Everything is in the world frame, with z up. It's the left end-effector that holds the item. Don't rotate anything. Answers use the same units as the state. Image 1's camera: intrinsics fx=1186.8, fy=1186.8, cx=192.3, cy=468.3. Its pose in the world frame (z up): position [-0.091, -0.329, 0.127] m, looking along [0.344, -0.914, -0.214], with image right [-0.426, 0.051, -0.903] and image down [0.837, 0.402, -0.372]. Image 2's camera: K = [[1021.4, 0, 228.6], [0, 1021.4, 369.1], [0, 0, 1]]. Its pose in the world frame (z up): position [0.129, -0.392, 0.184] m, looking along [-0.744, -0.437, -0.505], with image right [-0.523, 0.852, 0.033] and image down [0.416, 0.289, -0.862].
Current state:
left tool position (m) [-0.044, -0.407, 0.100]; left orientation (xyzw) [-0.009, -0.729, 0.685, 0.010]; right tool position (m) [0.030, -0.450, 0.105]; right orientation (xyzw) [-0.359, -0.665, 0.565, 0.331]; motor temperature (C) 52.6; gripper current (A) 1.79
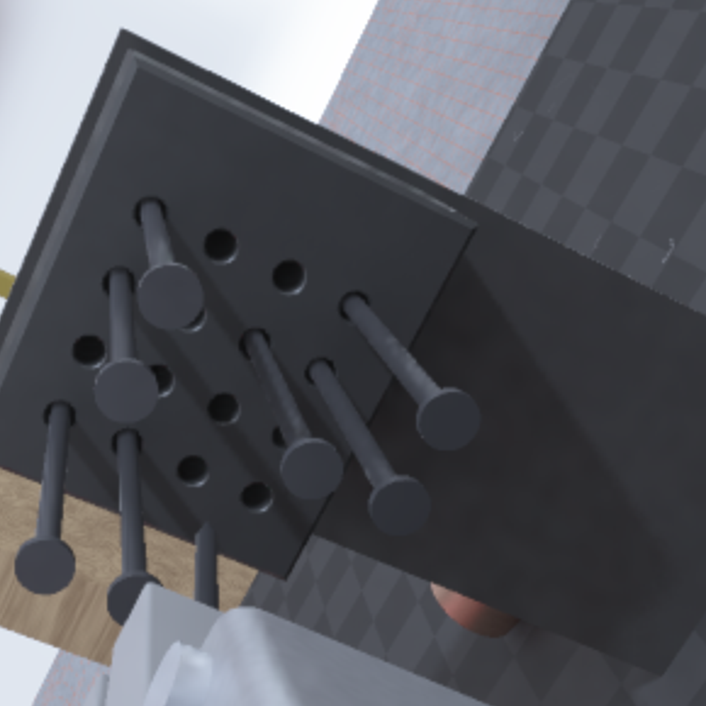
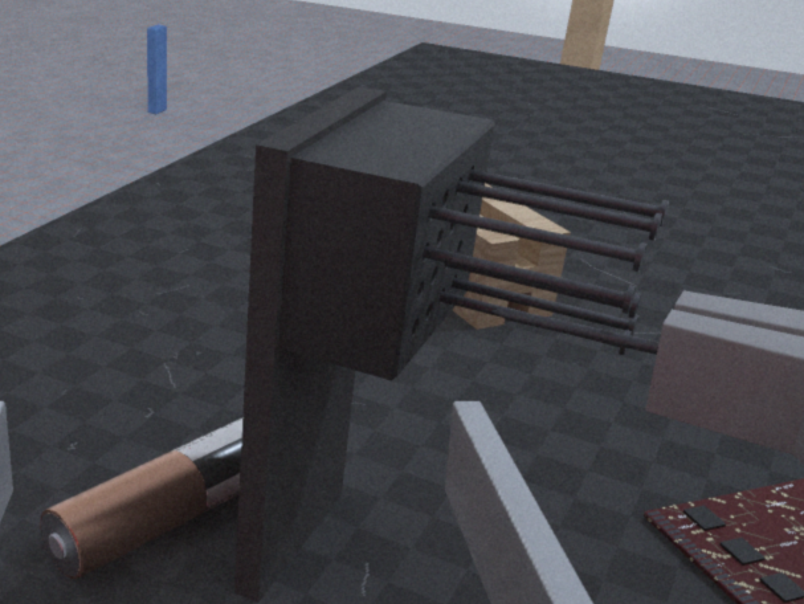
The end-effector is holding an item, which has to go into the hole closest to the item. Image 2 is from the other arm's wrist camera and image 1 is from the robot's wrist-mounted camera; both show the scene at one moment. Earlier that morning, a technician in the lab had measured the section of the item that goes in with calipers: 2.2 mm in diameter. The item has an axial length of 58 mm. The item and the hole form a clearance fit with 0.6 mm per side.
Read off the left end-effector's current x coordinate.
-0.044 m

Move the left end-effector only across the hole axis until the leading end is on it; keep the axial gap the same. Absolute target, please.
[-0.044, -0.407, 0.100]
